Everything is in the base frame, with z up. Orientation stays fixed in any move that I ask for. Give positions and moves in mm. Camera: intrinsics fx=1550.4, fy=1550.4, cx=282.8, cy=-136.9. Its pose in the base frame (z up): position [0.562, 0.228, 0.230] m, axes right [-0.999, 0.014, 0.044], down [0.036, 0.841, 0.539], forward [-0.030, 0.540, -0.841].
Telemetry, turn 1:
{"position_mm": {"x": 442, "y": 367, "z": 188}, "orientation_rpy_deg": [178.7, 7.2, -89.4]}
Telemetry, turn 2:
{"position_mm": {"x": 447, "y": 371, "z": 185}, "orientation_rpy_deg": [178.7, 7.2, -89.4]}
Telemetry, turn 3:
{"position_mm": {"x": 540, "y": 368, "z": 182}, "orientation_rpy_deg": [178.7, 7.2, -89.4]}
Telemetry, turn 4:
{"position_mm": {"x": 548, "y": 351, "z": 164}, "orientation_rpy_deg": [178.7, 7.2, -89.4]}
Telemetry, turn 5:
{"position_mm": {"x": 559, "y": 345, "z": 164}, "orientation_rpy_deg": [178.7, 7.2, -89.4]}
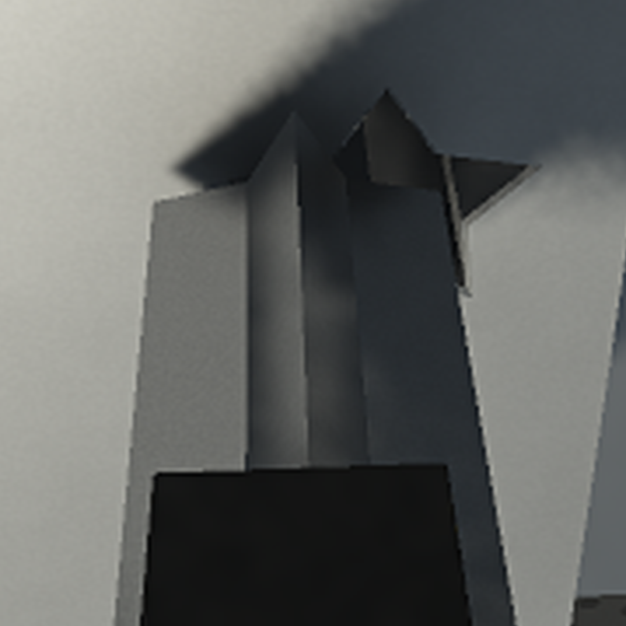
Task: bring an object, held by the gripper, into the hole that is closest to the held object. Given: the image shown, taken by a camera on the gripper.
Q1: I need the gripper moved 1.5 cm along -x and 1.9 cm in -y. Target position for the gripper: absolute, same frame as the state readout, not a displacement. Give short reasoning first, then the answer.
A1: Now at {"x": 559, "y": 345, "z": 164}
Move by {"x": -15, "y": -19, "z": 0}
x: 559 - 15 = 544
y: 345 - 19 = 326
z: 164 + 0 = 164
Answer: {"x": 544, "y": 326, "z": 164}
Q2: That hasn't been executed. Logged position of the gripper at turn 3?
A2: {"x": 540, "y": 368, "z": 182}
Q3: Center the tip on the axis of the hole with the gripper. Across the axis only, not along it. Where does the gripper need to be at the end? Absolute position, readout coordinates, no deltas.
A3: {"x": 549, "y": 347, "z": 164}
